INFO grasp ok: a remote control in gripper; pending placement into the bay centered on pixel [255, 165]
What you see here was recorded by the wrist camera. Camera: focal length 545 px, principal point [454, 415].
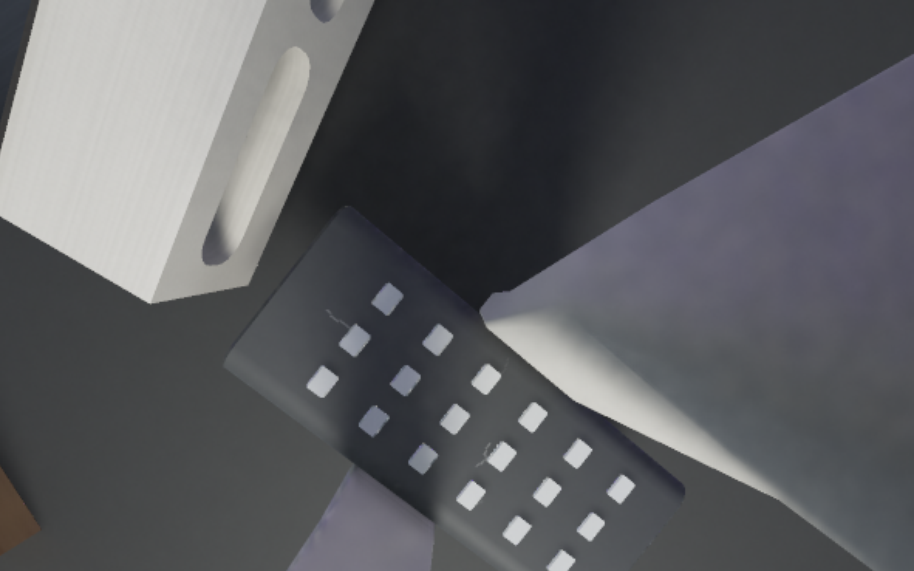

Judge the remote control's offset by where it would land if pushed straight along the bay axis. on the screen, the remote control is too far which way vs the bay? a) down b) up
a
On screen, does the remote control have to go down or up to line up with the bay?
Up
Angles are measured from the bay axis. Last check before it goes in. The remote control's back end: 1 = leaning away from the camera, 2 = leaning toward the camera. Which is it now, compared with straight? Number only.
1
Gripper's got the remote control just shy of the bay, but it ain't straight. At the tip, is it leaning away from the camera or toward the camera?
Toward
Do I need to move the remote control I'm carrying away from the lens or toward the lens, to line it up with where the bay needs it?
I need to move it toward the lens.
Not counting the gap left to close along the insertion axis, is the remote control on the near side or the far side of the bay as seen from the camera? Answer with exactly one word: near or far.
far
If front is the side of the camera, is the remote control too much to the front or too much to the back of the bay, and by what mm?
Too much to the back, 6.4 mm.
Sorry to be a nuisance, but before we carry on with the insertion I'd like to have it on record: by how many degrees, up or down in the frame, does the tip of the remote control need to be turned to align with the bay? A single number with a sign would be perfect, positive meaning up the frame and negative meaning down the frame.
-8°
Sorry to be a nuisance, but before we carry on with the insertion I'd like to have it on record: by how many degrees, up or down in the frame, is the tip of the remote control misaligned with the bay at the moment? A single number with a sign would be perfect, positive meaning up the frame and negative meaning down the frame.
+8°
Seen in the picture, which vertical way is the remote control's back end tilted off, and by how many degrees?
Down, 8°
